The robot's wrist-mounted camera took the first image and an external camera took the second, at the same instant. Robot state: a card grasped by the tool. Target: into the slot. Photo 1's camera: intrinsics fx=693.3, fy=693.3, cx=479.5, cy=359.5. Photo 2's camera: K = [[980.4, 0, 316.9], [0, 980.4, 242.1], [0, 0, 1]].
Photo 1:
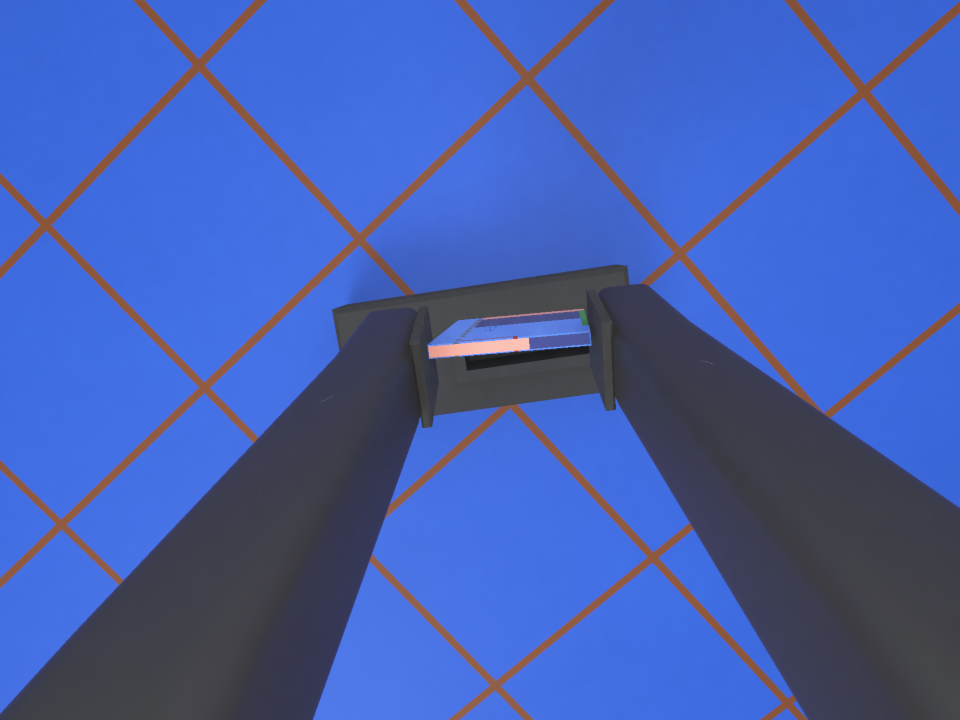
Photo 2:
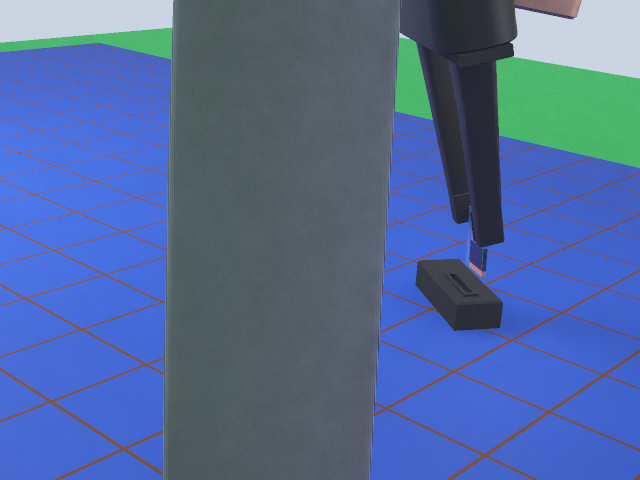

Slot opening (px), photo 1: [527, 353]
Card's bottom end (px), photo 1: [520, 319]
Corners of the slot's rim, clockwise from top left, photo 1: [464, 354], [588, 336], [591, 353], [466, 370]
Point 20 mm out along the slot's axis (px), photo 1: [531, 370]
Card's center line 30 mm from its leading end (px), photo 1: [509, 343]
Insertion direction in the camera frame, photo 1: [0.03, -0.15, 0.99]
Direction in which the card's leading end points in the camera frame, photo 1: [0.12, -0.17, 0.98]
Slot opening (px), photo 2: [460, 282]
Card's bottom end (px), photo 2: [475, 270]
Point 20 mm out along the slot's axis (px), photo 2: [464, 247]
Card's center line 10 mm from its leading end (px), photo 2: [476, 252]
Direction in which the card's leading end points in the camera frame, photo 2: [-0.02, 0.96, 0.26]
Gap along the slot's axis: 6.5 mm
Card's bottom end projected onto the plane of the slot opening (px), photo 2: [474, 281]
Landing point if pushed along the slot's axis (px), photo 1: [520, 316]

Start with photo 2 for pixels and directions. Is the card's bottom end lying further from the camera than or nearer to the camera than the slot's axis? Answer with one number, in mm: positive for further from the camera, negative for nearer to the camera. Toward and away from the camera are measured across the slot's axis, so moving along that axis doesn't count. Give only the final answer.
3.5

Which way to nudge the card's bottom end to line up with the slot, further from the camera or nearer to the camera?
Nearer

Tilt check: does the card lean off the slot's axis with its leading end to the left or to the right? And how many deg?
Right, 2°

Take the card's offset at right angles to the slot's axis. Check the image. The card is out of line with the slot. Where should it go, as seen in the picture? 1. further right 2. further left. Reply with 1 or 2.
2

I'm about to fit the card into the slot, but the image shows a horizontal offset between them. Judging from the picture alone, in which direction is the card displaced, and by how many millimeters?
Right, 6.8 mm.

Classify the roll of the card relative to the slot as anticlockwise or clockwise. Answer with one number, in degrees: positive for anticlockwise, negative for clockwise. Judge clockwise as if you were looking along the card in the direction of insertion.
-3

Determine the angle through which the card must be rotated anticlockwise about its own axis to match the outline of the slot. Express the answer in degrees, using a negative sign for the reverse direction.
3

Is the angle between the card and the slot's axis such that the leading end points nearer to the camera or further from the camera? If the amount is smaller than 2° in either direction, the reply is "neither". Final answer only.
Nearer

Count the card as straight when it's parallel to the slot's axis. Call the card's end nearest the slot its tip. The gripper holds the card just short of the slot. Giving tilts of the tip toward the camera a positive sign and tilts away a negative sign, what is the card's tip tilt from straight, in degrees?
+4°

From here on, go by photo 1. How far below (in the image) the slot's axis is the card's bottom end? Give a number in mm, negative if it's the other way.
-7.5
